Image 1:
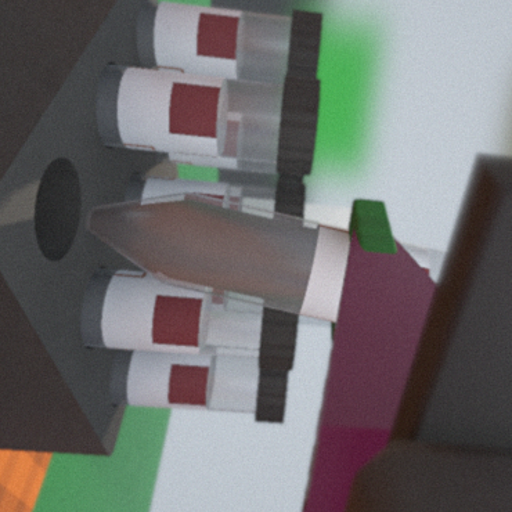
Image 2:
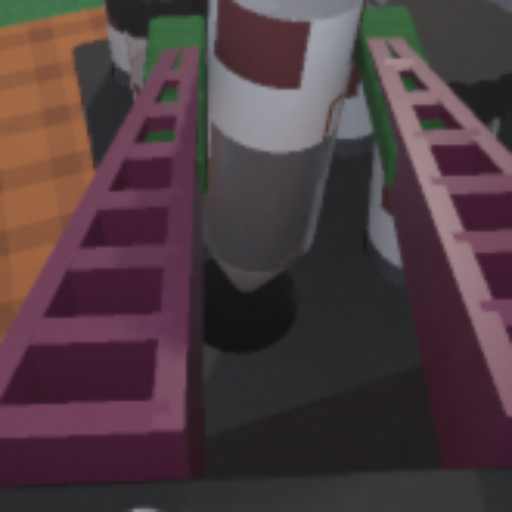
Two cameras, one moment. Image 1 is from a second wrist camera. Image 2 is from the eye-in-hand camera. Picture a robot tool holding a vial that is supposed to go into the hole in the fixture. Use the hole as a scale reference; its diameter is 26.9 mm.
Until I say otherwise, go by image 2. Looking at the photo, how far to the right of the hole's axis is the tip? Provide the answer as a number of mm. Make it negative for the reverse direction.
1.7
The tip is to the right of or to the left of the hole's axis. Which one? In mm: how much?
right, 1.7 mm
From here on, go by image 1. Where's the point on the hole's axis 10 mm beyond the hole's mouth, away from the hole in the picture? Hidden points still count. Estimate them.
x=99, y=213
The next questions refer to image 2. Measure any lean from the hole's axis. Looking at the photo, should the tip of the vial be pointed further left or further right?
It should be pointed further right.
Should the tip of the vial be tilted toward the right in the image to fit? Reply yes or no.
yes
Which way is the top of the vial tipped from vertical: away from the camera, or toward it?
toward
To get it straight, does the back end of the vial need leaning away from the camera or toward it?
Away from the camera
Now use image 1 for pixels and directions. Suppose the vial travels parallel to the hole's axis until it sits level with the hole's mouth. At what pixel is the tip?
x=60, y=215
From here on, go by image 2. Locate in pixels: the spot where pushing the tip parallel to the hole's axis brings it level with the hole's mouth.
x=247, y=300
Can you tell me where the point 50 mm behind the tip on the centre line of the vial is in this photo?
x=268, y=128
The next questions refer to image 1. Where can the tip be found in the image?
x=91, y=218
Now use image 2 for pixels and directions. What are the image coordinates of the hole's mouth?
x=240, y=299
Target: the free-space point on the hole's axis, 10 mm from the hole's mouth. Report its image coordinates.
x=238, y=271
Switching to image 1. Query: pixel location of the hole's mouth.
x=60, y=209
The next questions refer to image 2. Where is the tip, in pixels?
x=246, y=279
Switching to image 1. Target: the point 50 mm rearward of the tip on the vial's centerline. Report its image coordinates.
x=279, y=261
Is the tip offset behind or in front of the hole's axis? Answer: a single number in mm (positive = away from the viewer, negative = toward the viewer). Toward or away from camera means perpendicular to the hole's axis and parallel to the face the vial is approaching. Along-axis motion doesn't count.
0.6
